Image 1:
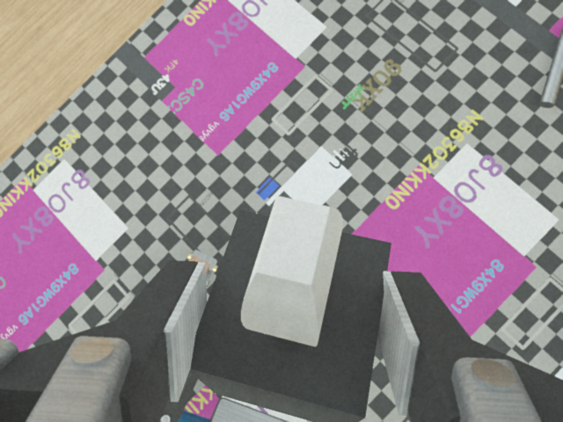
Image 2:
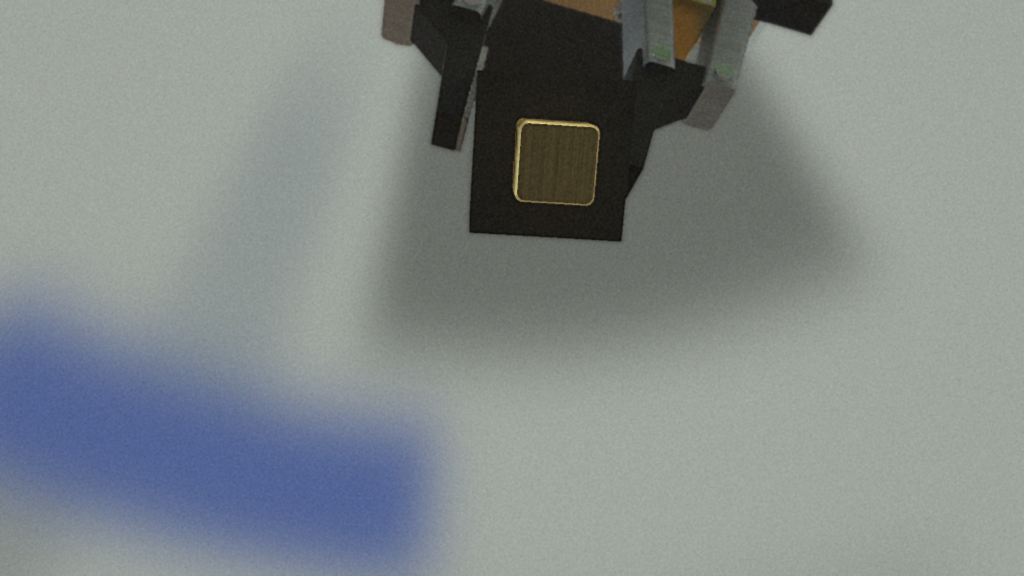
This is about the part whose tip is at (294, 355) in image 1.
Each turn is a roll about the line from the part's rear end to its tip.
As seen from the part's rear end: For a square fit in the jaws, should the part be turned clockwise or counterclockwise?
counterclockwise
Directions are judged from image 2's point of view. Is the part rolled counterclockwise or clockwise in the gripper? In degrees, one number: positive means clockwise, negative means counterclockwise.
-11.5
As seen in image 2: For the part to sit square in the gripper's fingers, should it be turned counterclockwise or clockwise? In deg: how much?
11.5° clockwise
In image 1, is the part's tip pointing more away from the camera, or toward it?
away
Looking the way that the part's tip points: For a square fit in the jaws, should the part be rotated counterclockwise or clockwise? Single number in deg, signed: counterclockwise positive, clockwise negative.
11.5
